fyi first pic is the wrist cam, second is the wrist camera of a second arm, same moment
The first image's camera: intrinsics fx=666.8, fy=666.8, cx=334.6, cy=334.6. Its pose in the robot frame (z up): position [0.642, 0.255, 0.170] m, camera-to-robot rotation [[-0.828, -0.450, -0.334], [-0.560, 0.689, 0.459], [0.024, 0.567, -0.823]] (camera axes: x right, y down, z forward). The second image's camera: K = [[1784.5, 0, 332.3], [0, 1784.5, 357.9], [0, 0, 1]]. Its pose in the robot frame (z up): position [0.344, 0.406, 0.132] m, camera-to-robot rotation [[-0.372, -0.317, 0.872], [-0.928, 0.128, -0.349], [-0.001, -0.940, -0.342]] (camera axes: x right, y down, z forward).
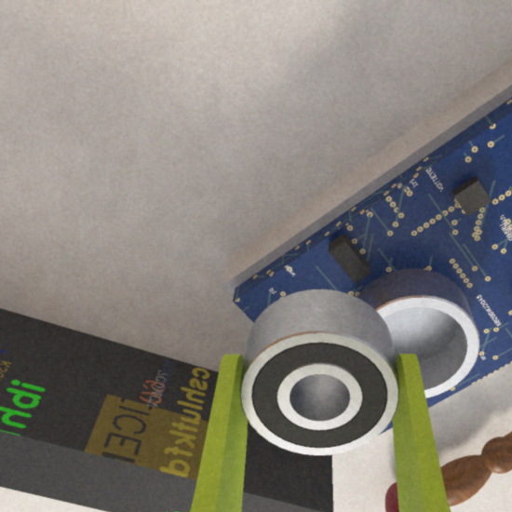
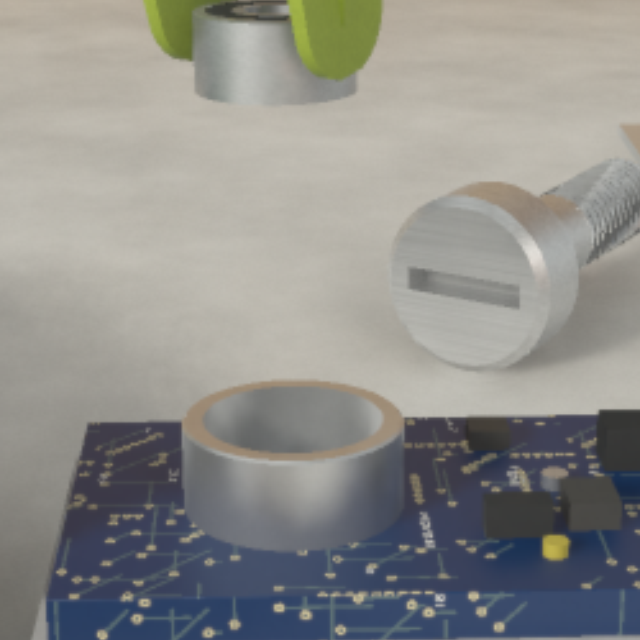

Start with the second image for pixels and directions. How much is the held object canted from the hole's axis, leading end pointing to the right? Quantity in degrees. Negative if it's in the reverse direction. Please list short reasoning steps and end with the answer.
Leading end at x=276, y=89
10 mm back along its center line: x=275, y=25
If it were straight, that would be at x=275, y=25
The difference has a component of 0.2 px to the left
At about 6.48 px/mm, that's 0.2 / 6.48 = 0.0 mm
Its back end leans asin(0.0 / 10) = 0° that way
=> 0
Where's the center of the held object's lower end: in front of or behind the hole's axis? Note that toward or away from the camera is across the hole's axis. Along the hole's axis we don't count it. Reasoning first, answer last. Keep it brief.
The second image: leading end at x=276, y=89, hole at x=293, y=418
The first image: leading end at x=320, y=352, hole at x=415, y=351
Let g be the gap along the axis, d the offset away from the second image's camera, and s the offset to the right in the second image
s ≈ -2.0 mm
In the second image it looks 51.3 mm out along the axis: 0.93 g + 0.37 d = 51.3
In the first image it looks -3.1 mm out along the axis: 0.6 g - 0.74 d - 0.3 s = -3.1
Solving: g = 40.2 mm, d = 37.6 mm
=> Behind
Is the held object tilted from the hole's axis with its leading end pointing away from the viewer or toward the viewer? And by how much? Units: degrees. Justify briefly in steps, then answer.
If it were straight, the held object would be seen about 79° from end-on
It's seen about 79° from end-on
Its back end leans 79 - 79 = 0°
=> 0°
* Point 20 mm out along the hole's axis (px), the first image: x=426, y=403
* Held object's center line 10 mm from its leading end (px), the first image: x=319, y=388
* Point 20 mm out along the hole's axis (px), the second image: x=291, y=285
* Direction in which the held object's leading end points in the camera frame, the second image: [0.00, 0.94, 0.33]
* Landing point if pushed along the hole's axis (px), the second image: x=279, y=332
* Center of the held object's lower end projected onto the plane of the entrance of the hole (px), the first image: x=319, y=246
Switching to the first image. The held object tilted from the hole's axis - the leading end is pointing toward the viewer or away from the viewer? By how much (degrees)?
Away, 1°
